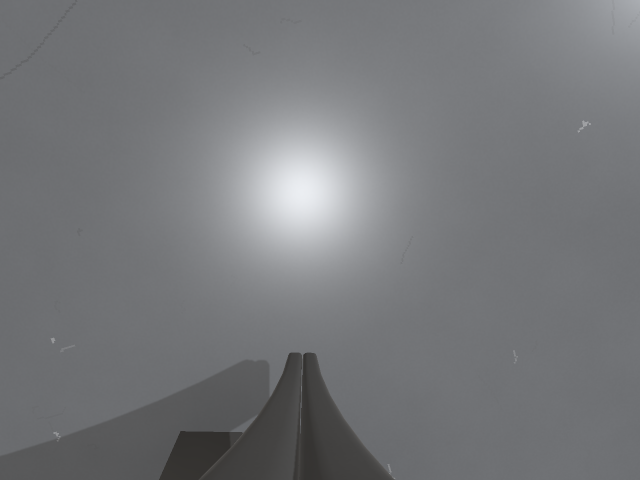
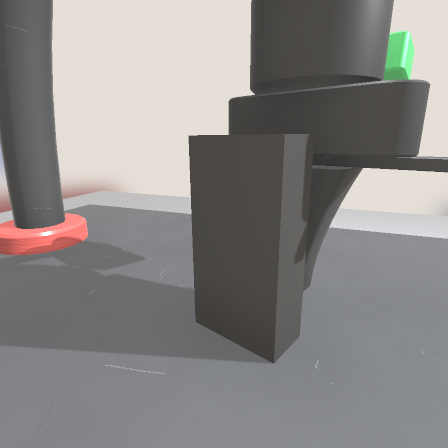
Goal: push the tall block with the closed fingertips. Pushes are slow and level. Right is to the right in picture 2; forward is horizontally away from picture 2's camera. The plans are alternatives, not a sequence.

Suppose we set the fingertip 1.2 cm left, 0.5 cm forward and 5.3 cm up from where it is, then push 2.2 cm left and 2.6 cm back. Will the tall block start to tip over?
Yes.

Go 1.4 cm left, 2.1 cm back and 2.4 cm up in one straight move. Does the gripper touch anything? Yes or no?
Yes

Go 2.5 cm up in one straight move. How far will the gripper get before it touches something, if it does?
All the way

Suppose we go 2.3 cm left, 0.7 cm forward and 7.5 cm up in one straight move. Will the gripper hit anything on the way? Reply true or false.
false

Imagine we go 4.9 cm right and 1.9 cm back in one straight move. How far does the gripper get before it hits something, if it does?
All the way
